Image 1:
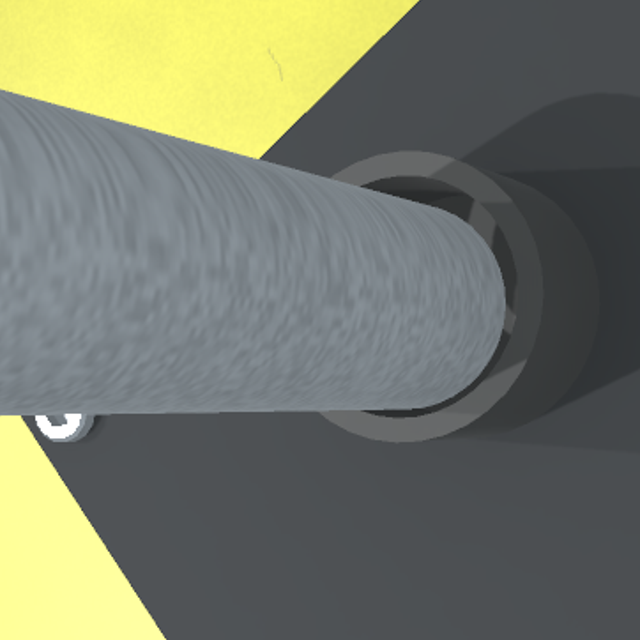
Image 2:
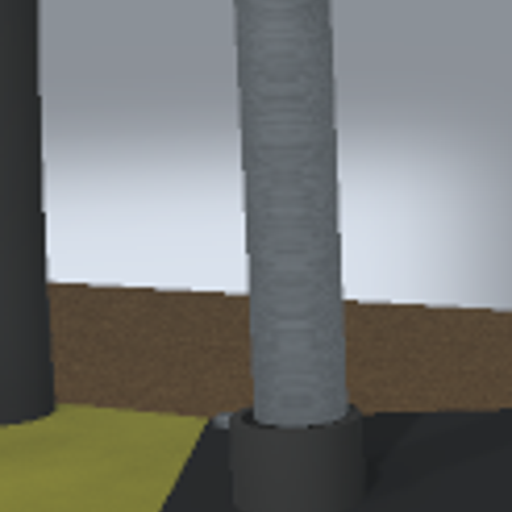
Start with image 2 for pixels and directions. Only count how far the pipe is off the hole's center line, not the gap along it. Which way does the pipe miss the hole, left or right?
right
